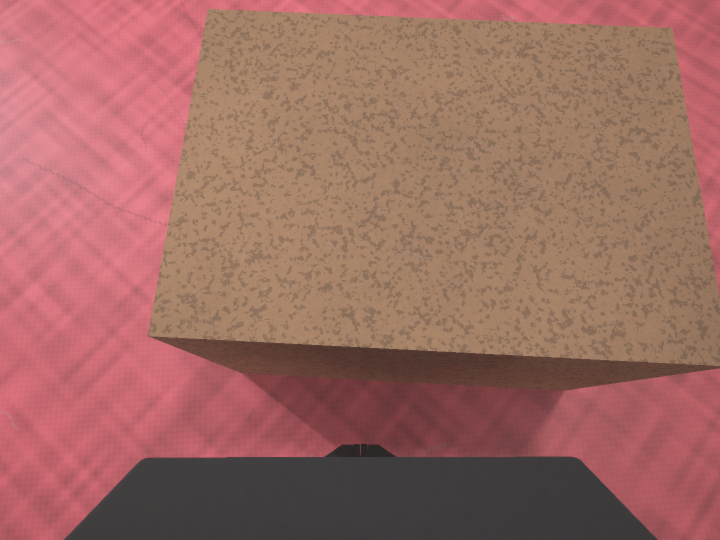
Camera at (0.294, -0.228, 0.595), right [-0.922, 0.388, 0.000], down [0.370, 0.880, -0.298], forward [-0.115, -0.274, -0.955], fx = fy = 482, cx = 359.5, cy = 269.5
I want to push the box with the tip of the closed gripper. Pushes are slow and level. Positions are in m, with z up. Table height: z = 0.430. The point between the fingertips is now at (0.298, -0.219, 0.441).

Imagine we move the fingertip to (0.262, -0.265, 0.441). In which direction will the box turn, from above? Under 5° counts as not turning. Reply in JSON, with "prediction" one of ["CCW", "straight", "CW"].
{"prediction": "straight"}

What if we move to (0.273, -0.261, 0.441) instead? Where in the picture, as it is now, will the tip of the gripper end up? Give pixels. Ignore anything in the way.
(380, 297)

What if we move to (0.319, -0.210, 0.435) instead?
(307, 512)

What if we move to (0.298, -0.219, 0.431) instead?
(360, 452)
